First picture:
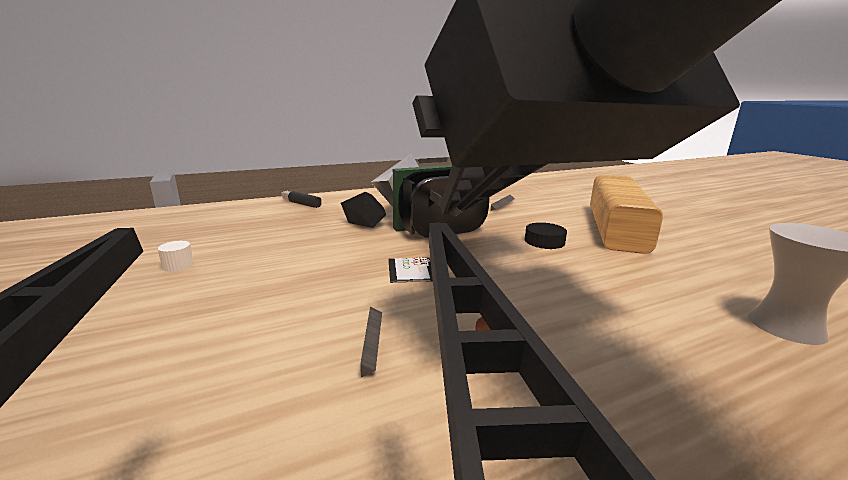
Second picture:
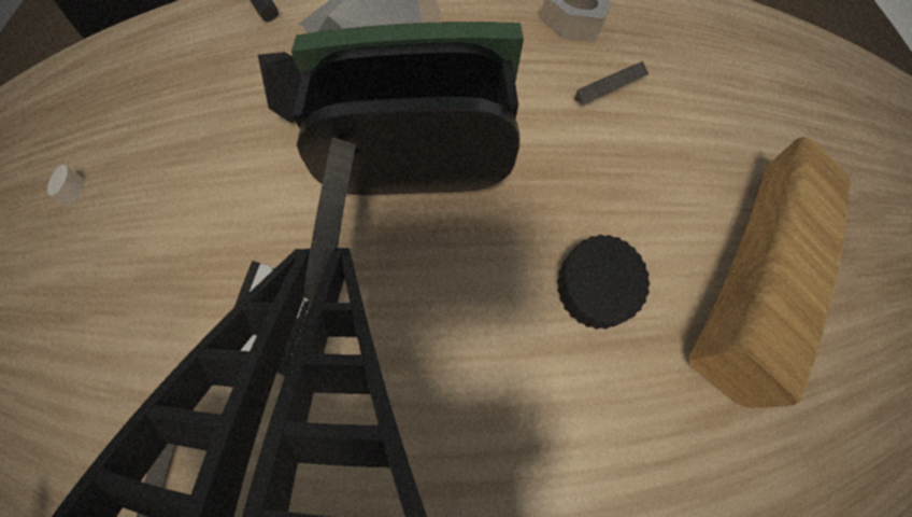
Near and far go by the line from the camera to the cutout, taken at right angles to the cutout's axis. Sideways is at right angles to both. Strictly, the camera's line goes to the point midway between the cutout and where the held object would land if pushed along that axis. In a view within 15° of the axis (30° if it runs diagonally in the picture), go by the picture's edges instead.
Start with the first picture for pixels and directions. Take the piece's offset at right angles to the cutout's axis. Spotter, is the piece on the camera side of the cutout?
Yes
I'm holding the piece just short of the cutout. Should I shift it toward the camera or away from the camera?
I should shift it away from the camera.
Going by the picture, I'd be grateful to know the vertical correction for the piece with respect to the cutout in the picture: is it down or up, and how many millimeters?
Down, 5 mm
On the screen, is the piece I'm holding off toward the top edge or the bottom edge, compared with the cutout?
top
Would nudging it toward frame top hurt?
Yes
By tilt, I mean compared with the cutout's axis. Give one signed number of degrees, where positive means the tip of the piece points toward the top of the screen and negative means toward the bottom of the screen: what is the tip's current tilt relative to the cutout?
3
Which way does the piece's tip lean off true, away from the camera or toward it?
Away
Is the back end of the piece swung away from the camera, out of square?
No
